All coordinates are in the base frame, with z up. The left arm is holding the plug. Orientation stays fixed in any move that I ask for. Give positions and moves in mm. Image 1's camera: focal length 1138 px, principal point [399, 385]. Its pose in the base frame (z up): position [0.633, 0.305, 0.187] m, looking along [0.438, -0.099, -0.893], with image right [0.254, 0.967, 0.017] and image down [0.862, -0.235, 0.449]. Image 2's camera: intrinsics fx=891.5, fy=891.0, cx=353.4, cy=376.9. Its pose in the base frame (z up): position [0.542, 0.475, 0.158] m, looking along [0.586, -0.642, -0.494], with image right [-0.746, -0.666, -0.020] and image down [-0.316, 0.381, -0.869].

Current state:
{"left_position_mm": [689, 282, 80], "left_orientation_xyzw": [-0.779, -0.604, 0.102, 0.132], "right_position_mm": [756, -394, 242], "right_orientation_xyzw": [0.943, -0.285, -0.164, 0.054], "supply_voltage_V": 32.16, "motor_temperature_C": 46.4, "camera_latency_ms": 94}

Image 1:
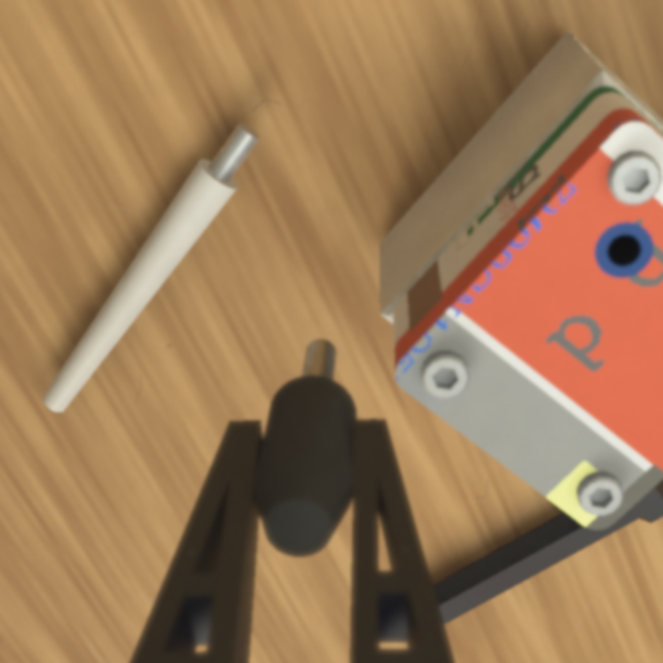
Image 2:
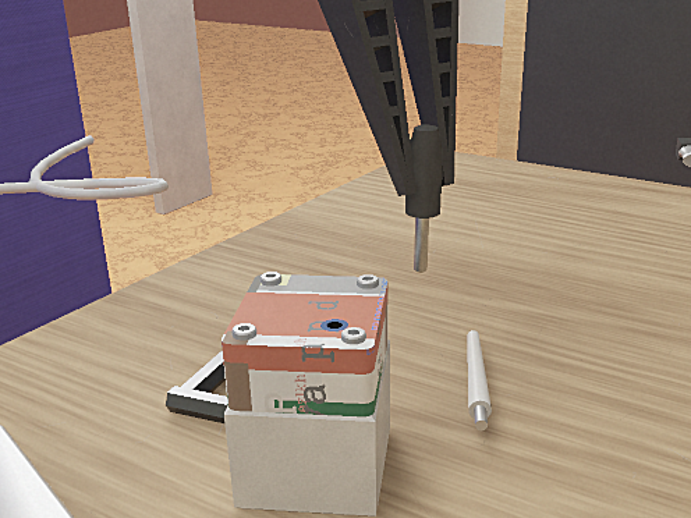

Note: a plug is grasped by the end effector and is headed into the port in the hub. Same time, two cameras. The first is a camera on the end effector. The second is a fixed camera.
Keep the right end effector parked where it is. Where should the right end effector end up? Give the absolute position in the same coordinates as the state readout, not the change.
[756, -394, 242]
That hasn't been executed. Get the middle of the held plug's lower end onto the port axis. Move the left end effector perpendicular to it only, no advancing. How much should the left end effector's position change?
[-3, 40, 0]
